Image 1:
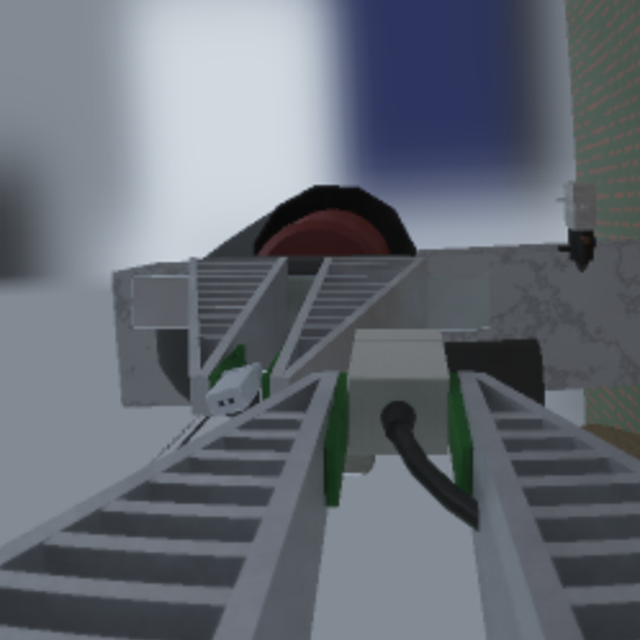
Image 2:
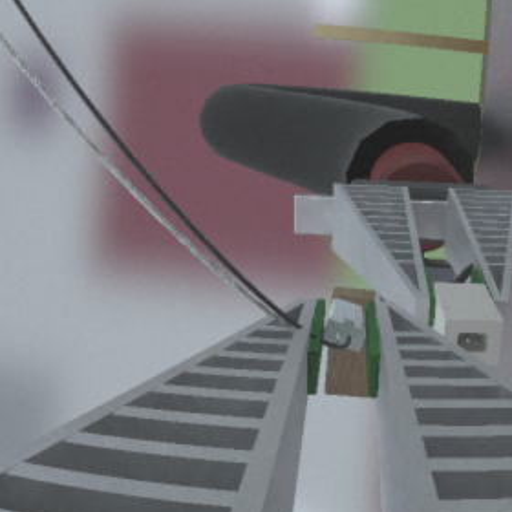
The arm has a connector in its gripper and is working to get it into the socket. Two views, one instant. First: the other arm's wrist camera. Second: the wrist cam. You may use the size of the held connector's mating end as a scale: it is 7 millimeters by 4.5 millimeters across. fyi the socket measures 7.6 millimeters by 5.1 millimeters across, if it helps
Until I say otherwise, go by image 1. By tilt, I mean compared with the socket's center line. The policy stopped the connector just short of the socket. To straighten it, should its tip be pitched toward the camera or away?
Its tip should be pitched away from the camera.
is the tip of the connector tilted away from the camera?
no
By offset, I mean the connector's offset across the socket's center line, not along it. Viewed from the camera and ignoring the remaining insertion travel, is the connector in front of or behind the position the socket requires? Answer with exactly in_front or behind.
behind
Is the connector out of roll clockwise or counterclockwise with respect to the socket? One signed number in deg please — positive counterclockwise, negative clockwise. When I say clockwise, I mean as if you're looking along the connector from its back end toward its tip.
-17
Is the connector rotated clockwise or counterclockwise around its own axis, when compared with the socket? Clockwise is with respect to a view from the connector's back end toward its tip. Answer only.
Clockwise
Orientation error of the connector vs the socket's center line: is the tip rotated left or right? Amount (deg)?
Left, 2 deg
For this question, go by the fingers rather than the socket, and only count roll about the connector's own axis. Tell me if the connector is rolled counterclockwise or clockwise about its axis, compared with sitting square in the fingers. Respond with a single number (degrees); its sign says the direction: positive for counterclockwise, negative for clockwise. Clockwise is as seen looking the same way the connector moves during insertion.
-16
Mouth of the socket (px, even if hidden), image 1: (398, 362)
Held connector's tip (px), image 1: (226, 402)
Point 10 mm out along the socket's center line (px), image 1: (398, 347)
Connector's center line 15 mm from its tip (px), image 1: (241, 382)
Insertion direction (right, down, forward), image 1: [0.00, 0.14, -0.99]
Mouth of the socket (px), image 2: (472, 342)
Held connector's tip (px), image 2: (345, 310)
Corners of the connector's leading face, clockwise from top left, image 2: (334, 296), (362, 306), (356, 323), (328, 314)
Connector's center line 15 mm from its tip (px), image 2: (344, 331)
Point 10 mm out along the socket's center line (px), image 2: (478, 359)
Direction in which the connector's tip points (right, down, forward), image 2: [-0.02, -0.14, 0.99]
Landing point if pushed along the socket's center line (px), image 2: (346, 305)
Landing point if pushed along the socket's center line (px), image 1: (222, 408)
